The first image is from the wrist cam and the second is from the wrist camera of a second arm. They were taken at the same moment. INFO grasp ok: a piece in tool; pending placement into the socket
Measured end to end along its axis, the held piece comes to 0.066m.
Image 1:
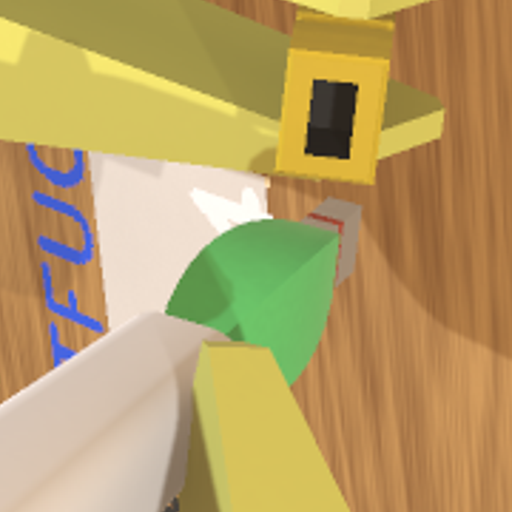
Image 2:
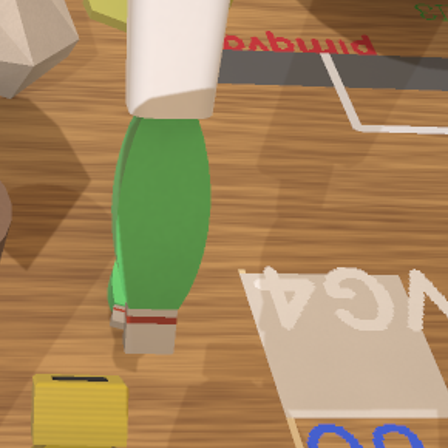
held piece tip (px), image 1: (342, 233)
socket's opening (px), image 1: (331, 119)
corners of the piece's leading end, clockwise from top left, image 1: (330, 195), (363, 204), (354, 270), (322, 261)
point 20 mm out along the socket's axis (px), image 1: (311, 241)
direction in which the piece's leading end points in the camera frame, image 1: [0.58, -0.32, 0.74]
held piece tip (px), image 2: (147, 349)
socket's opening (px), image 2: (79, 378)
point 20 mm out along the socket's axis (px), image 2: (86, 178)
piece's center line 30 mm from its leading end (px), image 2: (172, 54)
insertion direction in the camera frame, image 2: [-0.02, 0.99, 0.12]
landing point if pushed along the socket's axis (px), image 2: (146, 378)
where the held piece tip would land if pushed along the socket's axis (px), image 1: (345, 215)
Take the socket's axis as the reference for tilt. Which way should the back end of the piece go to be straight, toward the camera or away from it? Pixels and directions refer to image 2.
Away from the camera, by 19°.
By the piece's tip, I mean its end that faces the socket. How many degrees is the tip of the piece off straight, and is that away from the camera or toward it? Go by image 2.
19°, away from the camera
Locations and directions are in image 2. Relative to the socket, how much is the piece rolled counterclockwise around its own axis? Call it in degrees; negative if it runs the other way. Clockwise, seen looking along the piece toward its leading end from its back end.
0
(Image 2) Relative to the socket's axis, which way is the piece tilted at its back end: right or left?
right
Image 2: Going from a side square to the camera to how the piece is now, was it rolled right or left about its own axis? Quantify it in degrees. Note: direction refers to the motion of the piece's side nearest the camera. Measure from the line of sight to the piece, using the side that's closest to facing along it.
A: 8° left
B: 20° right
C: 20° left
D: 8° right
D
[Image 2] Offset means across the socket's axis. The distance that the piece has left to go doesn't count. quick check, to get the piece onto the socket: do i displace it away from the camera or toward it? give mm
toward the camera, 2.4 mm
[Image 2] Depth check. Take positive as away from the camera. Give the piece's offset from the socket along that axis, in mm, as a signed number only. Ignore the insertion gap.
+2.4
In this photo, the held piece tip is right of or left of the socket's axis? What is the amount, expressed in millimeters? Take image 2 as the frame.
right, 6.7 mm
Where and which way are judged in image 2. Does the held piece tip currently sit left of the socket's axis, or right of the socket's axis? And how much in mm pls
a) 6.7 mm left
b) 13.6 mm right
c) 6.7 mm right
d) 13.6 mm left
c
